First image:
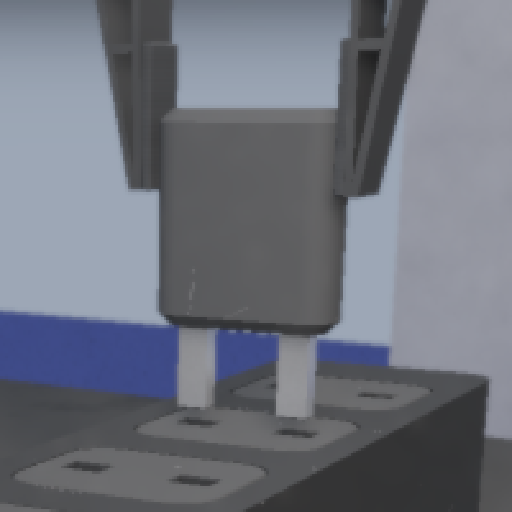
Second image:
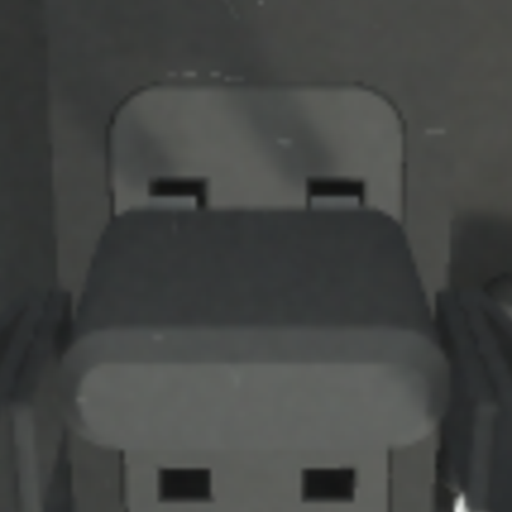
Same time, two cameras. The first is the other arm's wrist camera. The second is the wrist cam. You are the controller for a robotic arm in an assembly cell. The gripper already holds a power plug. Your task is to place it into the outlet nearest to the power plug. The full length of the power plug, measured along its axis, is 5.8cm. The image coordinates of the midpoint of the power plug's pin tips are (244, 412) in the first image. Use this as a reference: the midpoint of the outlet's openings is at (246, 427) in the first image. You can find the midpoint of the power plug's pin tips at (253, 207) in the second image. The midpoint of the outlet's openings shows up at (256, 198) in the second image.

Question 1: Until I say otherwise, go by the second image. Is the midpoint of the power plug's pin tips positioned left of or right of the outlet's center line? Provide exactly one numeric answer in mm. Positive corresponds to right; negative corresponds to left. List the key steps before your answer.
Tip at (253, 207), outlet at (256, 198)
Gap along the axis ≈ 3.0 mm
Pushed straight in, it lands at (253, 200)
Its miss has a component of 3.3 px left
Scale that way ≈ 7.21 px/mm
Offset = 3.3 / 7.21 = 0.5 mm
So: -0.5

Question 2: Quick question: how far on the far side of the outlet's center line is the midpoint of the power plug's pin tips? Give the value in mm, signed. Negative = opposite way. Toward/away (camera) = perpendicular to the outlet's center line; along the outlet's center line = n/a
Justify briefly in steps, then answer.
The second image: tip at (253, 207), outlet at (256, 198)
The first image: tip at (244, 412), outlet at (246, 427)
Let g be the gap along the axis, d the offset away from the second image's camera, and s the offset to the right in the second image
s ≈ -0.5 mm
In the second image it looks 1.2 mm out along the axis: 0.31 g + 0.95 d = 1.2
In the first image it looks 3.0 mm out along the axis: 0.98 g - 0.19 d - 0.08 s = 3.0
Solving: g = 3.1 mm, d = 0.3 mm
So: 0.3

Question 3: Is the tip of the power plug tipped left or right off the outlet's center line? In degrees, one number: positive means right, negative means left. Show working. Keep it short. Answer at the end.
Tip at (253, 207)
50 mm back along its center line: (253, 364)
If it were straight, that would be at (253, 364)
The difference has a component of 0.2 px right
At about 9.97 px/mm, that's 0.2 / 9.97 = 0.0 mm
Its back end leans asin(0.0 / 50) = 0° that way
So: 0

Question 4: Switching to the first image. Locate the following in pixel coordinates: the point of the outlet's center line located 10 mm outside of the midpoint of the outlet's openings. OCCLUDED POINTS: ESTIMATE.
(248, 378)

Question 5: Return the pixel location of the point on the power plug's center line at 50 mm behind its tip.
(252, 154)

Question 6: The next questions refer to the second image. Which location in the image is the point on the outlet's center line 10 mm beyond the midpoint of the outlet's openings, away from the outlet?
(256, 222)

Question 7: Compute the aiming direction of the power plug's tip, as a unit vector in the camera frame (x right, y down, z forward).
[0.00, -0.35, 0.94]

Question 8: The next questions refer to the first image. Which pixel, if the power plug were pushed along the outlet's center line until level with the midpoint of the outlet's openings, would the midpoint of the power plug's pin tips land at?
(243, 427)
